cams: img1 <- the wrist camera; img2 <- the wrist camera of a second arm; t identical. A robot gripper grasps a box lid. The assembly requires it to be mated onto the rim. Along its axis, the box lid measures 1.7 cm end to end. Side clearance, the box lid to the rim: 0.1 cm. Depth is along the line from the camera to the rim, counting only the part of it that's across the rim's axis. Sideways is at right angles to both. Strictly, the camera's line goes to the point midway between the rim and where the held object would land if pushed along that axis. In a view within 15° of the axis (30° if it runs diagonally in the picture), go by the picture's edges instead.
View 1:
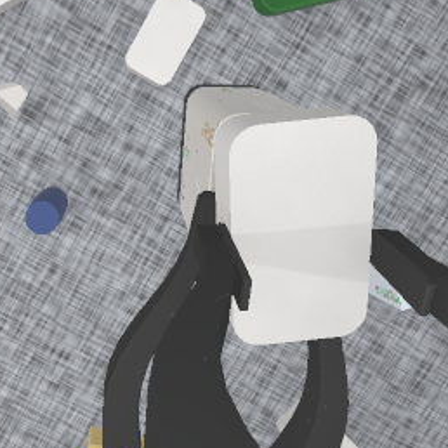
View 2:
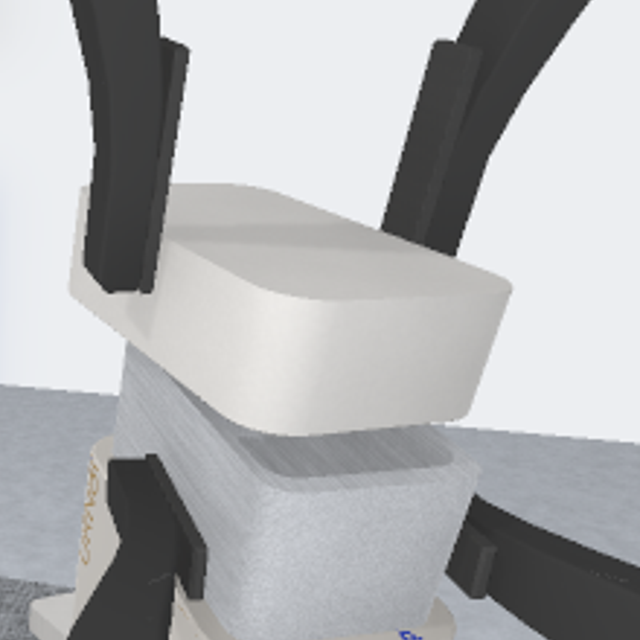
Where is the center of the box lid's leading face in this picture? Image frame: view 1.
[279, 217]
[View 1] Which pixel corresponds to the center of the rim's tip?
[284, 232]
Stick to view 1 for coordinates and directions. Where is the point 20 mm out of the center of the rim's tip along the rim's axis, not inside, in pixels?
[306, 261]
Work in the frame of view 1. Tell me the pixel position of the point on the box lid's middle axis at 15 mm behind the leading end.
[298, 234]
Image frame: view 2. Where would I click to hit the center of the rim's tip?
[280, 386]
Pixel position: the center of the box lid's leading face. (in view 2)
[241, 341]
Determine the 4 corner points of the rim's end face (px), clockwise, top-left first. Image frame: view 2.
[120, 320], [284, 312], [498, 476], [273, 496]
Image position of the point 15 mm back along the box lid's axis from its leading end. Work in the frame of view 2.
[262, 244]
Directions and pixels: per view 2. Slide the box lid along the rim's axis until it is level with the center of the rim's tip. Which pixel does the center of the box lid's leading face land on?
[236, 368]
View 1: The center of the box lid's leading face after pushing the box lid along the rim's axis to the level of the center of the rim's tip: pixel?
[274, 211]
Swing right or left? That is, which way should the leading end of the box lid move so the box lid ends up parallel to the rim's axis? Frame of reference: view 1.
Right
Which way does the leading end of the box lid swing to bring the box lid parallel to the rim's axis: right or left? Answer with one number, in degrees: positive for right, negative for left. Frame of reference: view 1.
3
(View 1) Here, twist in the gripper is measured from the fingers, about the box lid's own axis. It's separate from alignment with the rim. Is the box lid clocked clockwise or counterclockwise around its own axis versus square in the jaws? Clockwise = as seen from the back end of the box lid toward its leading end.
Counterclockwise
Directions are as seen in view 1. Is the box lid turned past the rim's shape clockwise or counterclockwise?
counterclockwise
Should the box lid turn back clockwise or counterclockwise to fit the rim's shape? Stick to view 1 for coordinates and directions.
clockwise
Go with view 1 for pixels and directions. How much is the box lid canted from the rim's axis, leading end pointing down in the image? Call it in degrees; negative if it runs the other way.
2
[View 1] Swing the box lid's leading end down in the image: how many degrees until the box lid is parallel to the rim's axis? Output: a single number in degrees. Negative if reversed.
-2
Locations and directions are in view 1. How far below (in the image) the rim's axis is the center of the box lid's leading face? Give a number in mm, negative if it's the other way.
-6.8
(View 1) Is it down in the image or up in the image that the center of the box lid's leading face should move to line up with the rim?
Down
